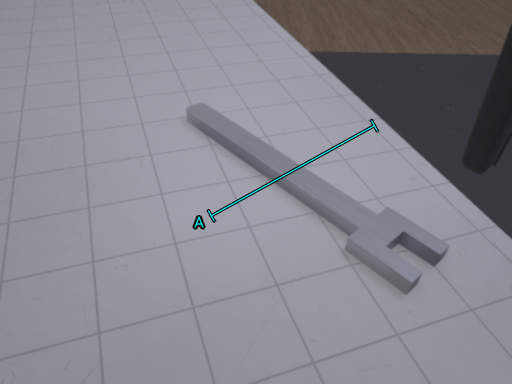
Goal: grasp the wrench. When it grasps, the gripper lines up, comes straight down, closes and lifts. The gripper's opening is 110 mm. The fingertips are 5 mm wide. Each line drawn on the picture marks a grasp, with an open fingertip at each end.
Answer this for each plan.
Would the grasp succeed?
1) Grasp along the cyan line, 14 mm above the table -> No.
